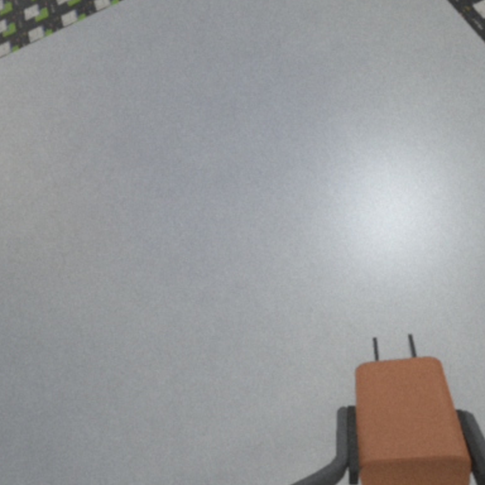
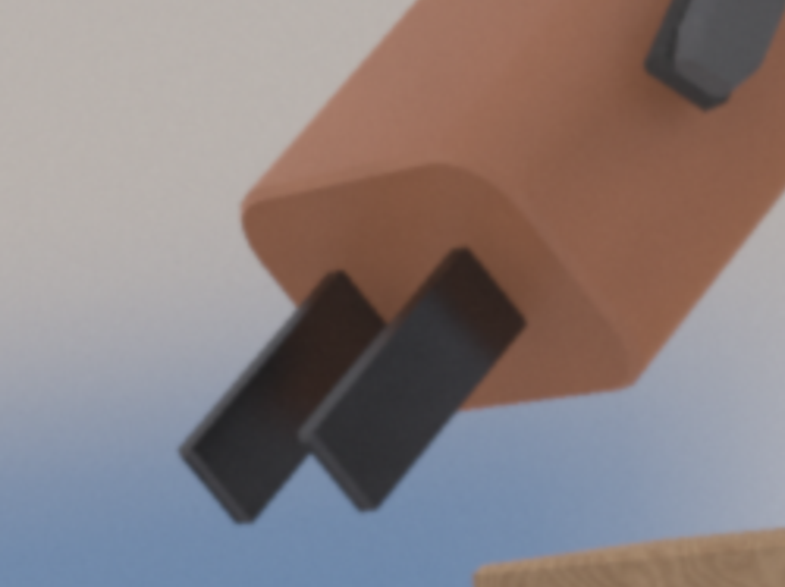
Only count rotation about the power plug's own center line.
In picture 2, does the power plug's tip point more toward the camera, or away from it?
Toward

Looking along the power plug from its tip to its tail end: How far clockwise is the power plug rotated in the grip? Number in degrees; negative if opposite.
10

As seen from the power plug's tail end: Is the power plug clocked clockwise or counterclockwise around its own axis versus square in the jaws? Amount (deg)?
10° counterclockwise

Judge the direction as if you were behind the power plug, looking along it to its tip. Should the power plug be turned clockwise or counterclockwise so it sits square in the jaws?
Clockwise

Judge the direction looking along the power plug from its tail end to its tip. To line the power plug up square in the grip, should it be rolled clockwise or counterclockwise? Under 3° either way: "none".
Clockwise
